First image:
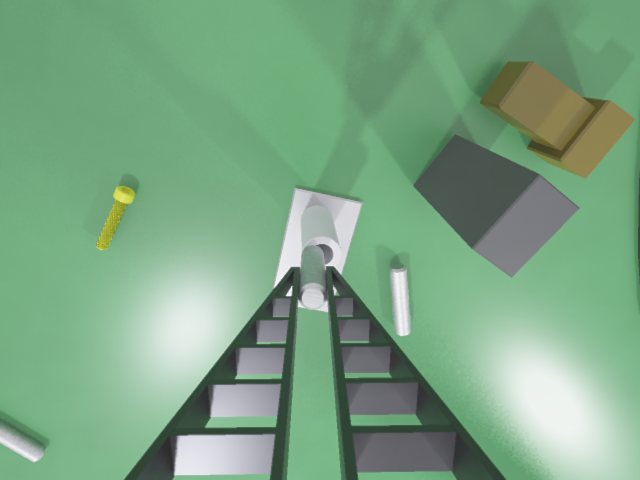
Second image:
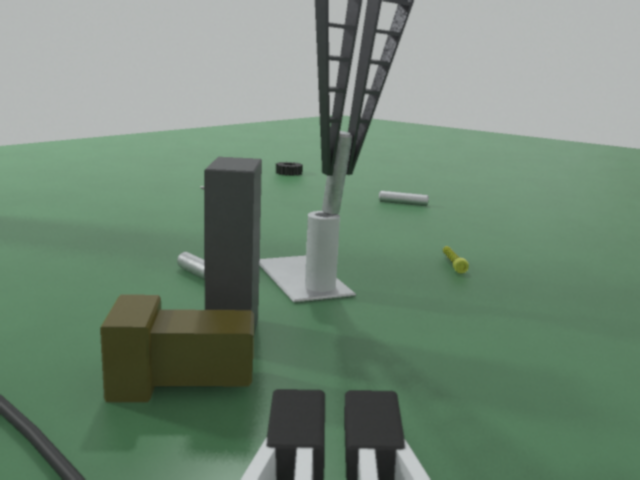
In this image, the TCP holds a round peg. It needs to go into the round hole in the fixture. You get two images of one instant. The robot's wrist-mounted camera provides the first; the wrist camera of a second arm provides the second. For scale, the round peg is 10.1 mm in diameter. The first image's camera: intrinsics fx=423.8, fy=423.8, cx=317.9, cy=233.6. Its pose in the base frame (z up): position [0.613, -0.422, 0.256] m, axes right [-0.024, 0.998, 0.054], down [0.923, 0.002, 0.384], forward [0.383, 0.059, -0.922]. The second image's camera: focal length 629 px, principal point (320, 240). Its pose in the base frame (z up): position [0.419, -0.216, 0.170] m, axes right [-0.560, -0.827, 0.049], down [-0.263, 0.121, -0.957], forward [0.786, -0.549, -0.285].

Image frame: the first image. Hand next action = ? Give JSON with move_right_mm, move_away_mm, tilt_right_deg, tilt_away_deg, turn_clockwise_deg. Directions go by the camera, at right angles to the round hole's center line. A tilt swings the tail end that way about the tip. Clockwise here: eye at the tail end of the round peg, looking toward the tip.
{"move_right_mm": 4.0, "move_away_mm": 0.7, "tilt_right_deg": 2, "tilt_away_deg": 7, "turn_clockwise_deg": 0}
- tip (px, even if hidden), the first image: (312, 255)
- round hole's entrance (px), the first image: (321, 254)
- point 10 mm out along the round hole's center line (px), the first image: (323, 264)
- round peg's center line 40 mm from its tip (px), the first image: (312, 291)
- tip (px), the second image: (330, 213)
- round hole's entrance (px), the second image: (324, 214)
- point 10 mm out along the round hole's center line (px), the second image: (325, 197)
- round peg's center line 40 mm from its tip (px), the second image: (341, 142)
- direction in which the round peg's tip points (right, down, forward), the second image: [-0.14, 0.93, 0.35]
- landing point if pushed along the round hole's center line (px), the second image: (330, 214)
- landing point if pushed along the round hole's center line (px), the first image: (312, 254)
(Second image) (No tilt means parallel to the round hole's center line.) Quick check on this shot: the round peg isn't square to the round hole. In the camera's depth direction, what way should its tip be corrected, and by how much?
Toward the camera, 4°
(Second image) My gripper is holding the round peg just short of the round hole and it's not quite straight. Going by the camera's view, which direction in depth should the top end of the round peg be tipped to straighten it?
Away from the camera
